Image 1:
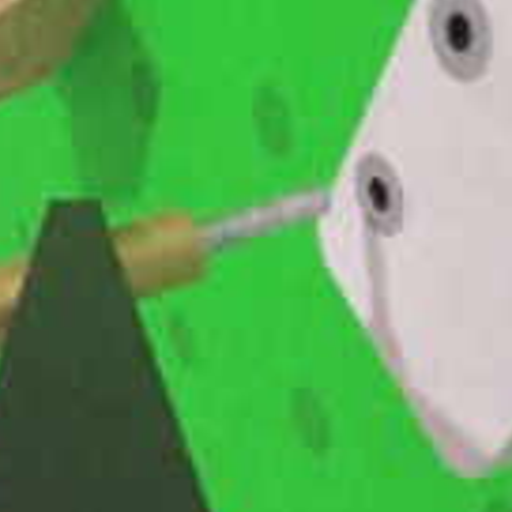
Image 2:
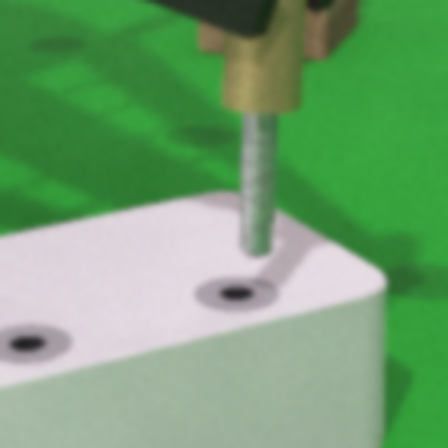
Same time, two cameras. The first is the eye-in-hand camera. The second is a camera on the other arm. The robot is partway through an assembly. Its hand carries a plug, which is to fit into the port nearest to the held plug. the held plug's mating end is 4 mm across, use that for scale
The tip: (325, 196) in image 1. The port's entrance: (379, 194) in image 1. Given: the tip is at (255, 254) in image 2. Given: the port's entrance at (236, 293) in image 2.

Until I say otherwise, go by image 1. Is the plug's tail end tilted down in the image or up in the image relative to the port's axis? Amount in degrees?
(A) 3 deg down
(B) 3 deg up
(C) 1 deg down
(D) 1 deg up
A

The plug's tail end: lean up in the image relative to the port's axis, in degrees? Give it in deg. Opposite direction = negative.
-3

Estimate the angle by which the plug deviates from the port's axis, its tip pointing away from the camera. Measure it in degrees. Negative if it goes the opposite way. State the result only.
-3

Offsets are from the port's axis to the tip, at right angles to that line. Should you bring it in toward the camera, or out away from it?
In toward the camera

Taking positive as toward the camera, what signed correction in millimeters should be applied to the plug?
+2 mm

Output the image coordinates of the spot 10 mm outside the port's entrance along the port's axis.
(305, 215)

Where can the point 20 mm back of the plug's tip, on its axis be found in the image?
(172, 248)

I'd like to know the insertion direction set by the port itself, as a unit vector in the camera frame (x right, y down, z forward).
[0.91, -0.24, 0.34]

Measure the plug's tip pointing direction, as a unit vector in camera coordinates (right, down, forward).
[0.91, -0.30, 0.29]

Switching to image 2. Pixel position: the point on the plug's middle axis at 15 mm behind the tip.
(260, 129)

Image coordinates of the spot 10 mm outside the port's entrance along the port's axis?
(235, 215)

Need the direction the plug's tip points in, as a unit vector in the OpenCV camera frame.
[-0.01, 0.96, 0.28]

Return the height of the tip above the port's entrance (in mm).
6

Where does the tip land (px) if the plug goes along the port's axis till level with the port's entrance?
(256, 299)

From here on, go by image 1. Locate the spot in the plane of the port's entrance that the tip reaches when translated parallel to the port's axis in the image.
(366, 185)
